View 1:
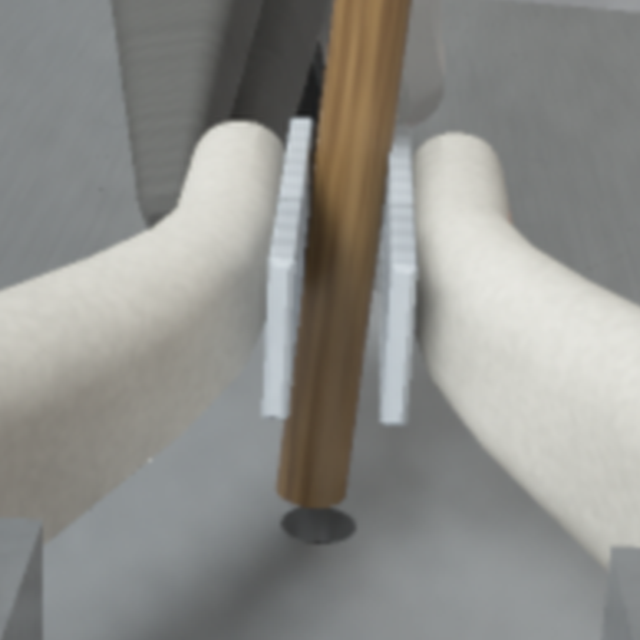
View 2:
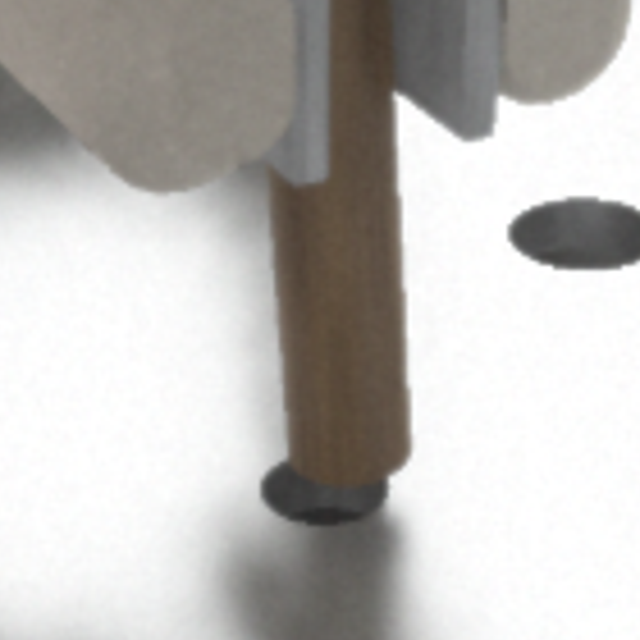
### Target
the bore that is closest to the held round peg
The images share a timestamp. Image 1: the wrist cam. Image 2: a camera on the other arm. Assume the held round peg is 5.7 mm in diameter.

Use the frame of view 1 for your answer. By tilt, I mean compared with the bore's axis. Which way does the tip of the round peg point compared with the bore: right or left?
Left
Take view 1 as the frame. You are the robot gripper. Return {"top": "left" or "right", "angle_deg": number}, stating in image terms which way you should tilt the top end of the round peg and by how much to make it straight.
{"top": "left", "angle_deg": 2}
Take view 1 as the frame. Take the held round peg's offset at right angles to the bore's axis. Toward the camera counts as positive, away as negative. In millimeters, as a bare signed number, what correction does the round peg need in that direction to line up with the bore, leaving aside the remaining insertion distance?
1.0
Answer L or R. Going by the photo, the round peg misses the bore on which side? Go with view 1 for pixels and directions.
L
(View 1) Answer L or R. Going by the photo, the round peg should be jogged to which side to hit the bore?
R
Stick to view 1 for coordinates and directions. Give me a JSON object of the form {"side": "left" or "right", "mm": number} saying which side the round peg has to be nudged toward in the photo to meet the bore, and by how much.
{"side": "right", "mm": 0.9}
